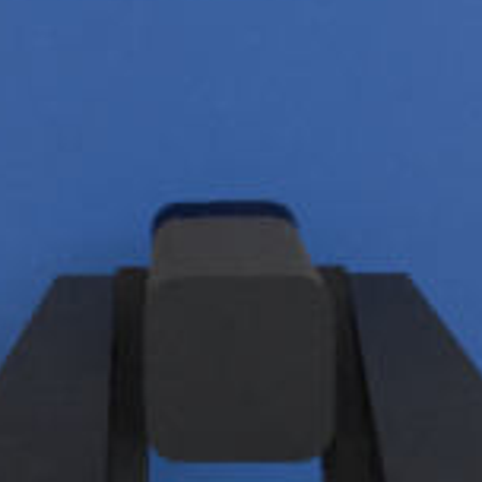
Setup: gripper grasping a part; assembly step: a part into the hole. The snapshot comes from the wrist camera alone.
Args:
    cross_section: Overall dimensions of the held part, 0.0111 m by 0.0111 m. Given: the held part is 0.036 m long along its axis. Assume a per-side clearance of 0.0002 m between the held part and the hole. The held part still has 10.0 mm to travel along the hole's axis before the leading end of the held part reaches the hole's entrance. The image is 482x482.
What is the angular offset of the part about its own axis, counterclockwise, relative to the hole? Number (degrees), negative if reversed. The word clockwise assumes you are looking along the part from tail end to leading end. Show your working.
Across its leading end, its midline runs from x=152, y=292 to x=301, y=291
Matched to the hole, that would run from x=152, y=292 to x=301, y=291
So it's rolled about 0°
Answer: 0
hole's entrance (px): x=223, y=275
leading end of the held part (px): x=226, y=292
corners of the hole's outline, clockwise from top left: x=150, y=202, x=297, y=201, x=297, y=347, x=151, y=348
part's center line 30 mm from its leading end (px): x=237, y=355
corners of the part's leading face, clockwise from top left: x=151, y=218, x=301, y=217, x=301, y=365, x=152, y=366
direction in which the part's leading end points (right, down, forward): [-0.01, -0.12, 0.99]
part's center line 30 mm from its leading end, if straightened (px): x=238, y=356
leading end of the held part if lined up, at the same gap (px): x=226, y=291
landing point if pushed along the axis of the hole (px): x=223, y=275
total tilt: 0°
